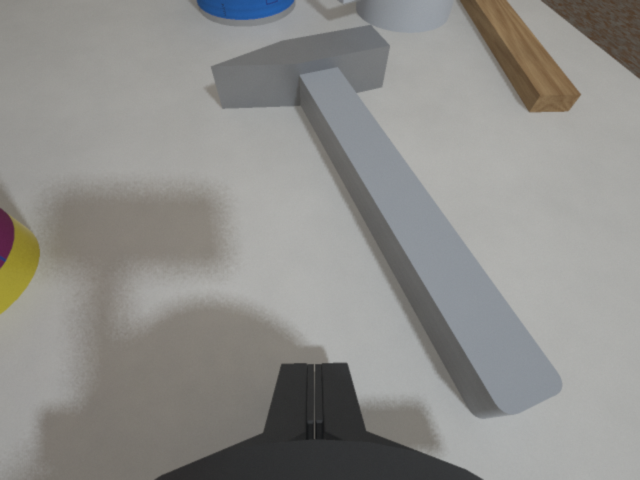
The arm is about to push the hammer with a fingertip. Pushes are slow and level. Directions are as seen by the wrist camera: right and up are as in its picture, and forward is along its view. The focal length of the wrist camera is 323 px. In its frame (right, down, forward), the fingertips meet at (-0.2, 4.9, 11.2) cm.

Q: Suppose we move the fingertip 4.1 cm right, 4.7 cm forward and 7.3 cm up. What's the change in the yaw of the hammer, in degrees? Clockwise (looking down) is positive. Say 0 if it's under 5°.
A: -17
